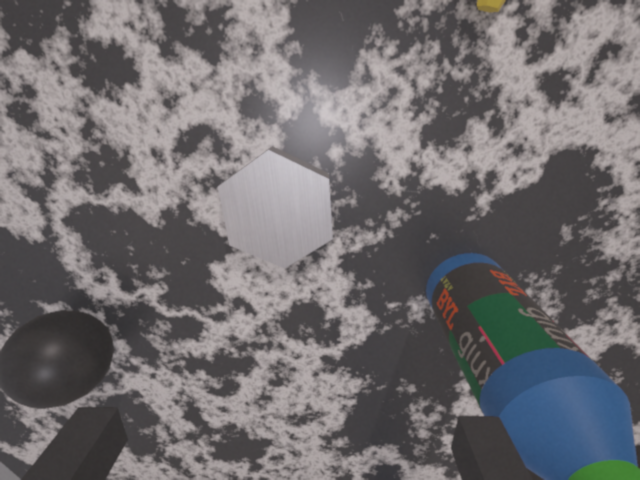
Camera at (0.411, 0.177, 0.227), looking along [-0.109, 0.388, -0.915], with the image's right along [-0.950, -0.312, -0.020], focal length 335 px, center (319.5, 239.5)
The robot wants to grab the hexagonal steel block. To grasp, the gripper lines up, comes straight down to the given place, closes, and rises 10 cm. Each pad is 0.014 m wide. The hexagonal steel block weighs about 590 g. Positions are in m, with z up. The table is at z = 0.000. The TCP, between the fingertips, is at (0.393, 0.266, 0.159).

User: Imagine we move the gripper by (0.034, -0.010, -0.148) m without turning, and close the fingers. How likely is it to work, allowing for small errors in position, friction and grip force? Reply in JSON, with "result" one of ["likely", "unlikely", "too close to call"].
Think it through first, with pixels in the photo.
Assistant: Open fingertips: (196, 204) and (339, 206)
Their height above the table: 0.011 m
Way in: clear.
The fingers overlap it by 0.006 m from their tips.
Width at the pads: 0.072 m
Once gripped, the pads press on it about 5° from head-on.
Weight: about 590 g
Center of mass: (278, 209), 0.004 m horizontally from the middle of where it's gripped
The pads can hold that.
Answer: {"result": "likely"}

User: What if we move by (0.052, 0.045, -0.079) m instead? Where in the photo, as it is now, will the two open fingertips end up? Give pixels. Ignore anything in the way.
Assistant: (102, 324) and (278, 327)

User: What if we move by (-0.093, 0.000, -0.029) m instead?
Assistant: (395, 409) and (636, 414)

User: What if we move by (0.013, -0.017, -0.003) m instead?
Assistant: (92, 361) and (435, 368)
